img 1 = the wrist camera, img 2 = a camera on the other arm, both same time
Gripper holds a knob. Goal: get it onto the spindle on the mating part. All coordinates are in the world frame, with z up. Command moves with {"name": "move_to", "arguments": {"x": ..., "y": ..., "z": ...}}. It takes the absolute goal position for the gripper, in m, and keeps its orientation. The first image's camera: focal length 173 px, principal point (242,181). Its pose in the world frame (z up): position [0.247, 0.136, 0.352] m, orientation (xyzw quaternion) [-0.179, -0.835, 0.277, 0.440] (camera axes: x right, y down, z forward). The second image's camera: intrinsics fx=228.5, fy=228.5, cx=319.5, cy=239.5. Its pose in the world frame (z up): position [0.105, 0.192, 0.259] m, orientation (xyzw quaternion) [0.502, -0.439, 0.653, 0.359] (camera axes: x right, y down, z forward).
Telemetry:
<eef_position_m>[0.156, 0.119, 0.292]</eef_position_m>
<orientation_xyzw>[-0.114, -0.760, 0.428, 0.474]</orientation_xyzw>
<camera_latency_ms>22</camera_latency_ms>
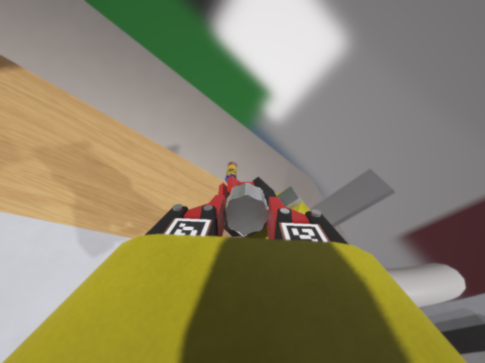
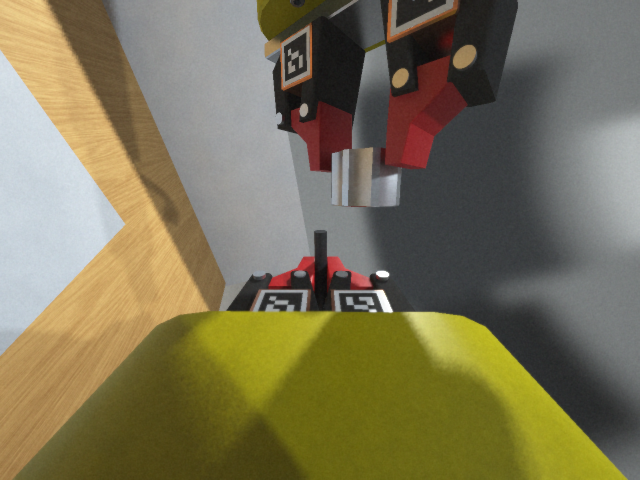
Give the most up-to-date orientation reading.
[-0.114, -0.760, 0.428, 0.474]
